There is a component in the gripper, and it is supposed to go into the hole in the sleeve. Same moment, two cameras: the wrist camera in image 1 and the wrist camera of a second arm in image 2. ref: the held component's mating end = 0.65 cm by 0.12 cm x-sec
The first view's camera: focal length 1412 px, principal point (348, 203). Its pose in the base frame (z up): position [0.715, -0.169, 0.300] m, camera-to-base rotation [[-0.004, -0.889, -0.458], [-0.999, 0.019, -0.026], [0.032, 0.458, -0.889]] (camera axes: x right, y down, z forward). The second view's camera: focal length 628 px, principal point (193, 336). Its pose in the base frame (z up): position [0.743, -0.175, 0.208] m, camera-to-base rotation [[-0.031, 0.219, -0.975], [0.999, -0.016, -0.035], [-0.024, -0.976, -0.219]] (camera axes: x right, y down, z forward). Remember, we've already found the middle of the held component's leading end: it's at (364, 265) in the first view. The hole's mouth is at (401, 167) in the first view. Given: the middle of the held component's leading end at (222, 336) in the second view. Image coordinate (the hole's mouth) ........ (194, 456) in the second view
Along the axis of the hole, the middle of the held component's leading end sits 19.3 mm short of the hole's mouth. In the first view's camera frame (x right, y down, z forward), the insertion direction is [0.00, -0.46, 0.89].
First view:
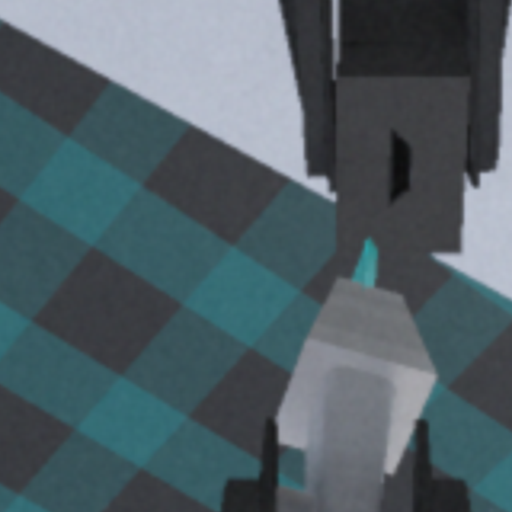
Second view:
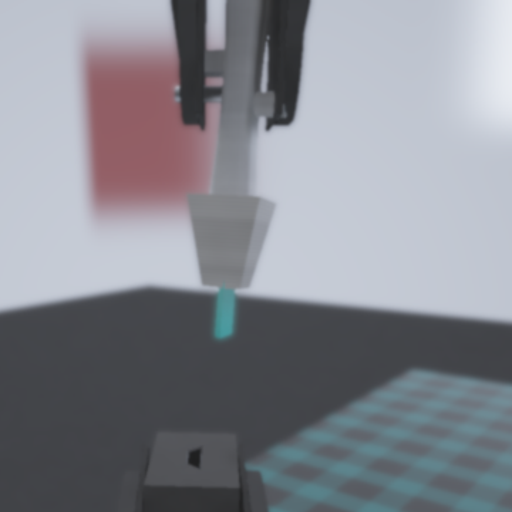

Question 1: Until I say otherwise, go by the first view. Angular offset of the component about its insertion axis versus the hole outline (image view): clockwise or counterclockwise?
clockwise
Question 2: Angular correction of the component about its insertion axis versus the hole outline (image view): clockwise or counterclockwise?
counterclockwise
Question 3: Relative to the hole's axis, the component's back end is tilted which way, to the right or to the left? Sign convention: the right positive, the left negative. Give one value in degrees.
-4
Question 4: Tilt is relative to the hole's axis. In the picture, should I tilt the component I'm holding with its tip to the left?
Yes
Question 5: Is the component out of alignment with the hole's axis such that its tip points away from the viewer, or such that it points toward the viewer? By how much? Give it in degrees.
Toward, 4 degrees
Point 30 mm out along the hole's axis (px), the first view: (412, 321)
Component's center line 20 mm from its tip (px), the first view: (351, 405)
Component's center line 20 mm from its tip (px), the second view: (233, 200)
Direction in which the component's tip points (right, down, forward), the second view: [-0.07, 0.99, 0.14]
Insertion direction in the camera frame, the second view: [-0.01, 0.98, 0.22]
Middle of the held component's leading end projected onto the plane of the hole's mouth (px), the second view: (219, 455)
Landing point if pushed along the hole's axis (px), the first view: (362, 173)
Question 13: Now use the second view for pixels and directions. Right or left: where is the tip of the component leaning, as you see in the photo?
left
